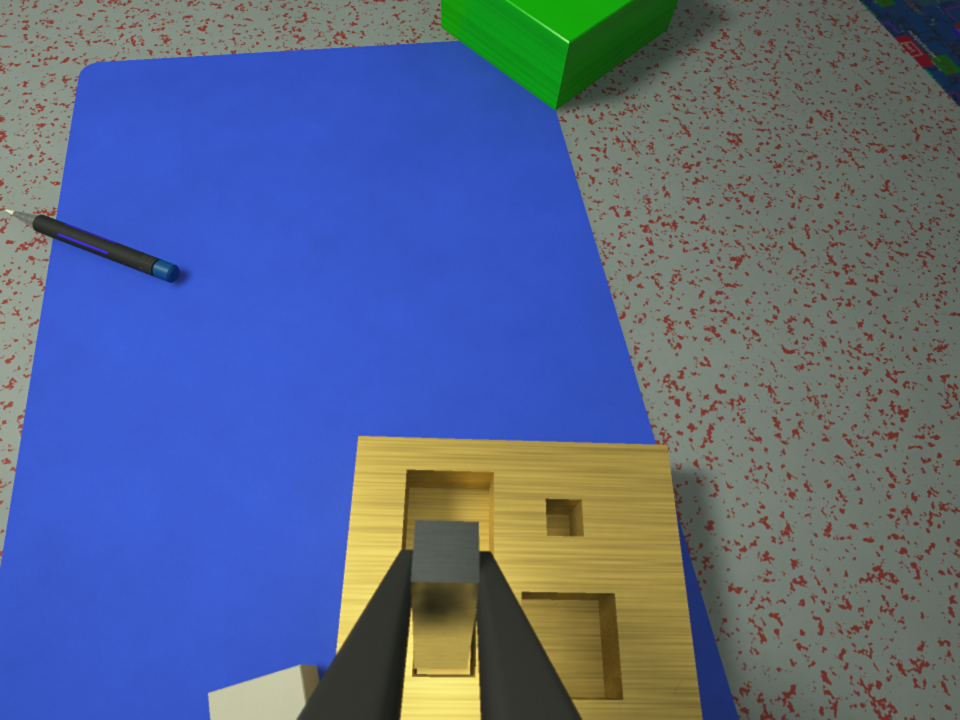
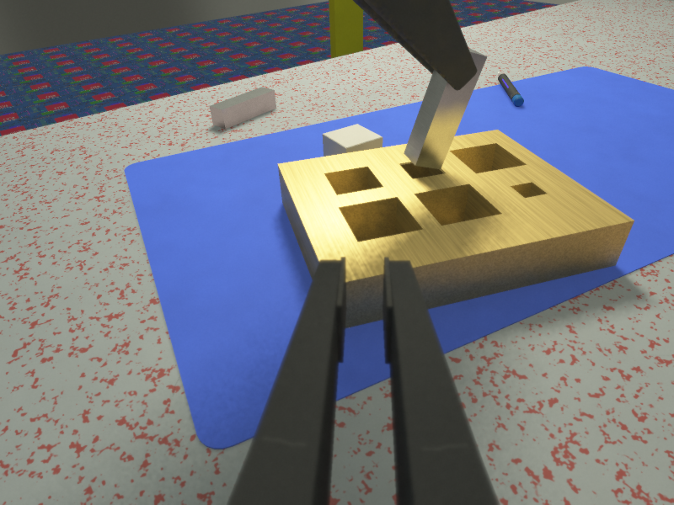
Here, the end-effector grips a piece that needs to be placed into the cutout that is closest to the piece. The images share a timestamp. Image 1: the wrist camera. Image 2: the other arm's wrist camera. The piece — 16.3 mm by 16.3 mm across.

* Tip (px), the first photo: [441, 641]
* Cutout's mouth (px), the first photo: [444, 642]
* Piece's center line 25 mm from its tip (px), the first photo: [443, 608]
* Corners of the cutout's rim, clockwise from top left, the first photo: [417, 610], [474, 611], [473, 675], [414, 674]
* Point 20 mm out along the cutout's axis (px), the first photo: [445, 639]
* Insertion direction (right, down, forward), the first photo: [-0.06, 0.44, 0.89]
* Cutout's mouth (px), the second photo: [422, 168]
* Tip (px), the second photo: [421, 161]
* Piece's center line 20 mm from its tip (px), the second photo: [435, 127]
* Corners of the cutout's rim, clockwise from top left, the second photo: [400, 164], [430, 159], [444, 172], [413, 178]
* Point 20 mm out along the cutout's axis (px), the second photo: [424, 134]
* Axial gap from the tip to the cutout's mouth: 3.8 mm
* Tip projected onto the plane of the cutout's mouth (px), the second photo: [421, 167]
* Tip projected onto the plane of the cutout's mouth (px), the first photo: [441, 641]
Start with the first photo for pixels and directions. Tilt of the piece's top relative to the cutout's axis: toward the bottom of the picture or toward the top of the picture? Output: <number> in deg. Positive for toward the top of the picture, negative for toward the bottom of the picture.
+18
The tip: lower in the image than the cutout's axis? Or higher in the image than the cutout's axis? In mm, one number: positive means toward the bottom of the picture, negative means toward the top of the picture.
-0.2
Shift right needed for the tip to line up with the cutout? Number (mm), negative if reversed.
+1.1
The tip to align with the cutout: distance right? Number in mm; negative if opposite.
+1.1
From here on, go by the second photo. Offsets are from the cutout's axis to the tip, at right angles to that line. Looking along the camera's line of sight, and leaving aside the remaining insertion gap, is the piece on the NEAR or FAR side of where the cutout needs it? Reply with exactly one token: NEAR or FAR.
FAR
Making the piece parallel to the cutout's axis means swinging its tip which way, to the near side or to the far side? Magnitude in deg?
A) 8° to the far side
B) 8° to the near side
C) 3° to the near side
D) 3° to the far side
A
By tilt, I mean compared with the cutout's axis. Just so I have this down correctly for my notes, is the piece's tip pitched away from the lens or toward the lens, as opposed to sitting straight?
Toward
